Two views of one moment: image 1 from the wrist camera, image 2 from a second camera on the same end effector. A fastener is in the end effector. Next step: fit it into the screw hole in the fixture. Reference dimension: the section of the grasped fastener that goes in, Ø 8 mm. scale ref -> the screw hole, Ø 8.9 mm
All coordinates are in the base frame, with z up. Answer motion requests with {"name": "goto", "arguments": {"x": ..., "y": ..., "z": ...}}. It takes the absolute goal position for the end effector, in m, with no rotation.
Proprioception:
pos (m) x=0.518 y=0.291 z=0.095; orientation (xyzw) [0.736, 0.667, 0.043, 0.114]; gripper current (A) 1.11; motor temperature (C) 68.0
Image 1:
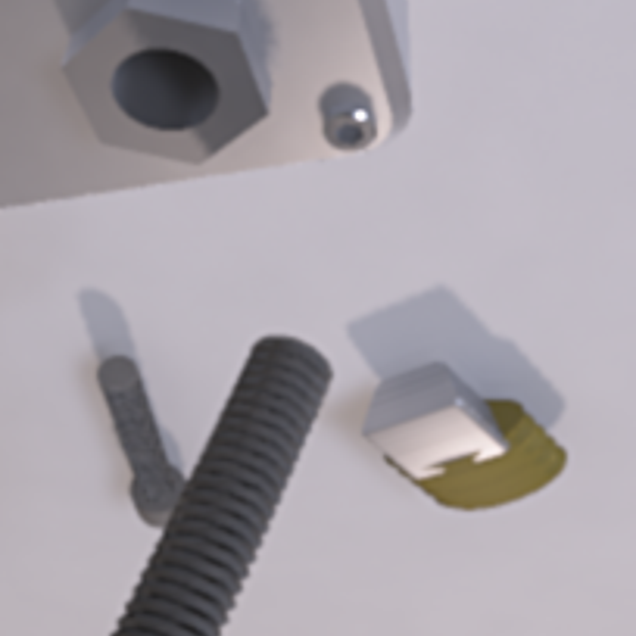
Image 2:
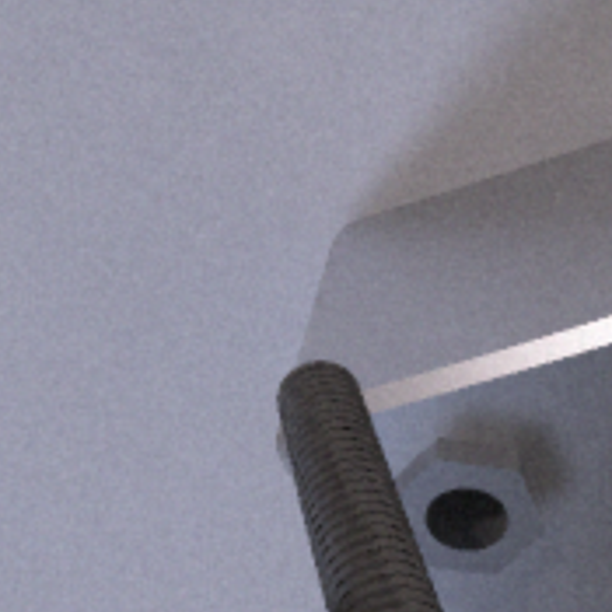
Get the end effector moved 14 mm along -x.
{"name": "goto", "arguments": {"x": 0.504, "y": 0.291, "z": 0.095}}
